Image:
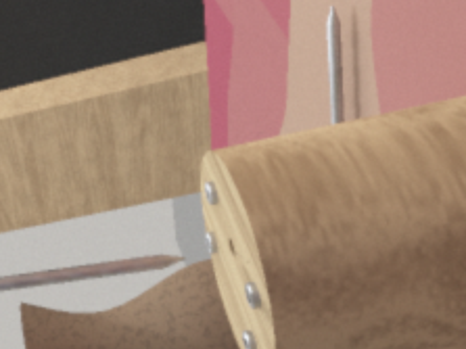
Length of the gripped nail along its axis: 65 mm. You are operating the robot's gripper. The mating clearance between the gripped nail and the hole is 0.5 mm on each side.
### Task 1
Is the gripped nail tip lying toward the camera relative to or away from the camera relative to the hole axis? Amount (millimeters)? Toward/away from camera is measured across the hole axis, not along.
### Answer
toward, 2.4 mm
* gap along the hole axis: 8.7 mm
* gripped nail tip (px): [184, 258]
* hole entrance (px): [231, 248]
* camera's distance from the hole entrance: 14.8 cm

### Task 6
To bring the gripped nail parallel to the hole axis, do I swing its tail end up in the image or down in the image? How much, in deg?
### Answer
down, 3°

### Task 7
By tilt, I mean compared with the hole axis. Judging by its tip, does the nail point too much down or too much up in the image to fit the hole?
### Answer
down

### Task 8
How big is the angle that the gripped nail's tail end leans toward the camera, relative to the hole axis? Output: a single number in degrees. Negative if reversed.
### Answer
4

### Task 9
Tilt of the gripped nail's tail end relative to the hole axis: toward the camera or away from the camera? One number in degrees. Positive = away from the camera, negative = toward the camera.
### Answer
-4
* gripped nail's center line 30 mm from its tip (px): [20, 281]
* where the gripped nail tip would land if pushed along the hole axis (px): [234, 249]
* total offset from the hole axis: 2.4 mm
